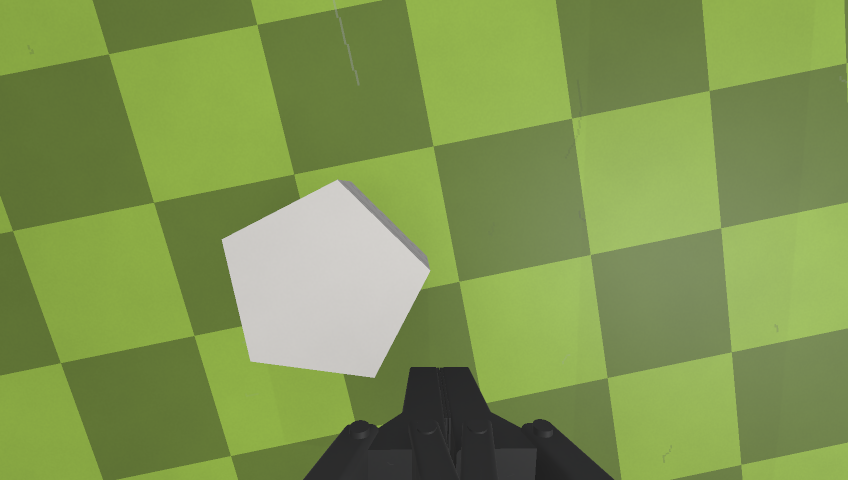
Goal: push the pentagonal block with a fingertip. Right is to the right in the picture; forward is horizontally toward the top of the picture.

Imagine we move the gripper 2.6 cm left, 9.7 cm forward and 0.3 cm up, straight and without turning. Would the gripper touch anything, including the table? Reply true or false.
true

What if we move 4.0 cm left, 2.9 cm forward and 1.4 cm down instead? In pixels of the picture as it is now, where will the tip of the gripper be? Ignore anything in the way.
[320, 298]

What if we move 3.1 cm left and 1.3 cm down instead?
[350, 378]

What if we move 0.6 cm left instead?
[420, 397]

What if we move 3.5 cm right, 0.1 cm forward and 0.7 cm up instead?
[555, 405]

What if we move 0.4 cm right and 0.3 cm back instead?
[452, 404]
